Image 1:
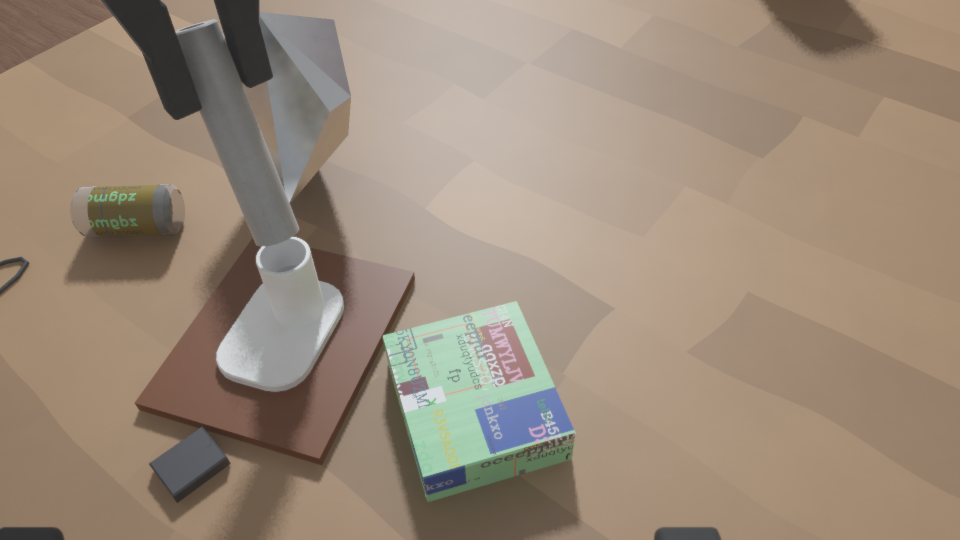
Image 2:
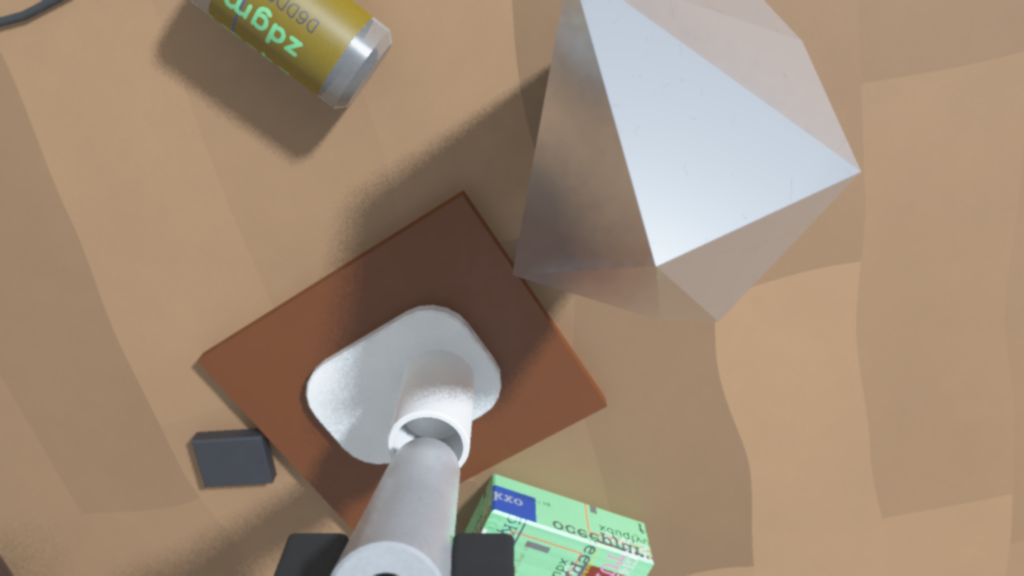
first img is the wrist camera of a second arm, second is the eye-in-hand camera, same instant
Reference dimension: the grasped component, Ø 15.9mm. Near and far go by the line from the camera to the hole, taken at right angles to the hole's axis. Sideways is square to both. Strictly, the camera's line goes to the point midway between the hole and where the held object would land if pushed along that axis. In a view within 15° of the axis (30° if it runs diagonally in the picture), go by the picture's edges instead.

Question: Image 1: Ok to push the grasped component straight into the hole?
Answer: Not yet. Swing the grasped component's back end 5° right and 24° towards the camera, pivoting on its tip. Then push it straight in.
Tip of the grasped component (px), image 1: [277, 235]
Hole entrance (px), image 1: [282, 255]
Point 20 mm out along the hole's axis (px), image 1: [270, 215]
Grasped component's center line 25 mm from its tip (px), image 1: [250, 170]
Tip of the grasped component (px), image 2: [424, 472]
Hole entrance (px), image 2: [428, 446]
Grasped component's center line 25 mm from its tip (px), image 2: [415, 502]
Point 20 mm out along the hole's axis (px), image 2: [418, 502]
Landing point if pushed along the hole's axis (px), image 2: [428, 446]
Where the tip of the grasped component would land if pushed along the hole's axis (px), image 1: [283, 254]
